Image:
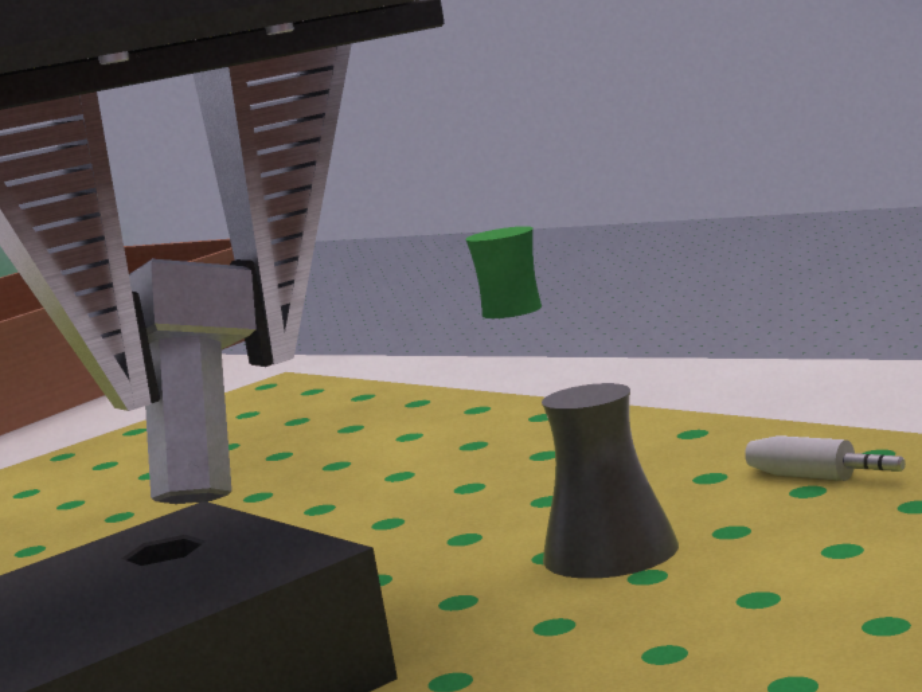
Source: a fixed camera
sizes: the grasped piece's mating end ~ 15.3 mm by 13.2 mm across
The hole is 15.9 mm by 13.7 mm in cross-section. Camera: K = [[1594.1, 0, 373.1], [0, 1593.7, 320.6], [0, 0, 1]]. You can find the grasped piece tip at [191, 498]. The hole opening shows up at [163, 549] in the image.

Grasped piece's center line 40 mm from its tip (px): [177, 294]
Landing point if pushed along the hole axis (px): [206, 567]
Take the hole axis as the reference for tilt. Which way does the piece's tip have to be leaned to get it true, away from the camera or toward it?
Away
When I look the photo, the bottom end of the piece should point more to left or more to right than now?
right
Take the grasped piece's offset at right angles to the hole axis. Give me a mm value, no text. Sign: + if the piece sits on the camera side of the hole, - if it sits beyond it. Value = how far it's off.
17.4
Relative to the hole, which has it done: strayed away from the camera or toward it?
toward
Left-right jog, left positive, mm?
7.3 mm
